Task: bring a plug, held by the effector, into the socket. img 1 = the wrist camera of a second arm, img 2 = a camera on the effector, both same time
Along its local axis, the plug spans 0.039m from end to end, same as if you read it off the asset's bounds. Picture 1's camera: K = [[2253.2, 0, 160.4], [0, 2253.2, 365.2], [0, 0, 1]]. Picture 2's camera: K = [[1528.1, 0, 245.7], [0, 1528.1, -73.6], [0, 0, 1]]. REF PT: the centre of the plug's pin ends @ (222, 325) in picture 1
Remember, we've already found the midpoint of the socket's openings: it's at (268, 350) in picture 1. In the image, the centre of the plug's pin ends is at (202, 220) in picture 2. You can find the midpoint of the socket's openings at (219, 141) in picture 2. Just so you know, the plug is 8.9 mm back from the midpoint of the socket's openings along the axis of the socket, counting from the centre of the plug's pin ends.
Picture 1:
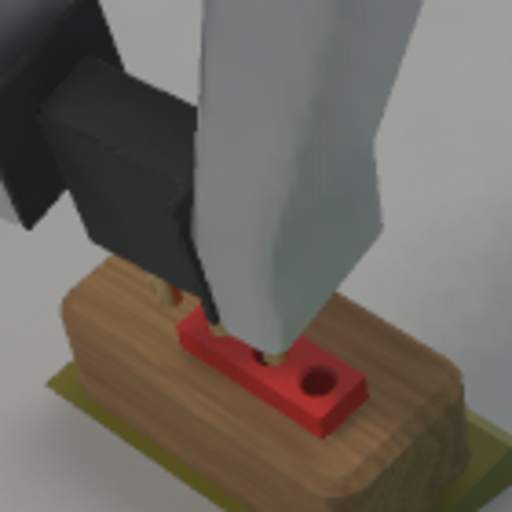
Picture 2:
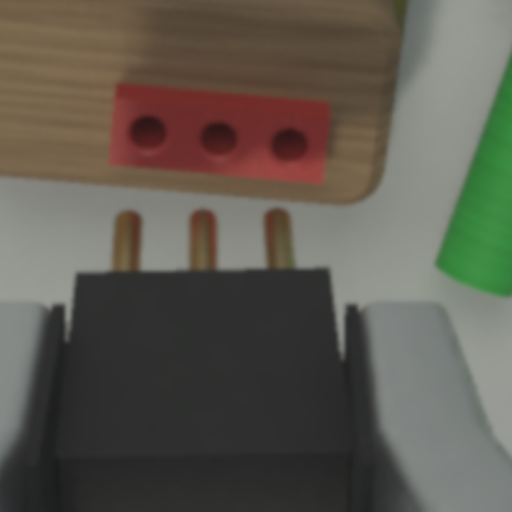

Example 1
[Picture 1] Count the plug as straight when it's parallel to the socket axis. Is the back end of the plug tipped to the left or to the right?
left
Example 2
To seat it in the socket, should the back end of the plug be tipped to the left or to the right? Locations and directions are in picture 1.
right
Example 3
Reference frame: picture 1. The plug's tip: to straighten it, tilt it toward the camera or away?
Toward, by 6.2°.
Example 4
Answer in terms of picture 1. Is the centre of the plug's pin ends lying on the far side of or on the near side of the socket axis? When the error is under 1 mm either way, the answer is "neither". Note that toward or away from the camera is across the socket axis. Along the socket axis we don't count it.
near side
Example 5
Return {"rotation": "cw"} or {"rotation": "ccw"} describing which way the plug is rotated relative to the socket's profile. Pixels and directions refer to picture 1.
{"rotation": "ccw"}
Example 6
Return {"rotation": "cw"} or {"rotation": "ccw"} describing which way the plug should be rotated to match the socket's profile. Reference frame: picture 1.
{"rotation": "cw"}
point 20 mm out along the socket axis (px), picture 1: (246, 240)
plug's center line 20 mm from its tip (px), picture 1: (186, 227)
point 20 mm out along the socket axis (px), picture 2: (215, 229)
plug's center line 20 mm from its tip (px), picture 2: (203, 345)
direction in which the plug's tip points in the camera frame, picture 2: [-0.03, -0.42, 0.91]
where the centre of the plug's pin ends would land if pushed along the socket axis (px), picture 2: (204, 182)
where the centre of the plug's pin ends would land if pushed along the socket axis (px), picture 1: (233, 372)
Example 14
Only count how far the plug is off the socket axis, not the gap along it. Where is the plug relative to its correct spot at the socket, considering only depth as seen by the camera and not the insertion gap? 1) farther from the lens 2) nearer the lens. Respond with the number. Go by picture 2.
1
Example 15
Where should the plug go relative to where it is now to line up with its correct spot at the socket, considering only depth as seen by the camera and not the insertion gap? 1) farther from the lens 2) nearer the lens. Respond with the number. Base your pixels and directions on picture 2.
2
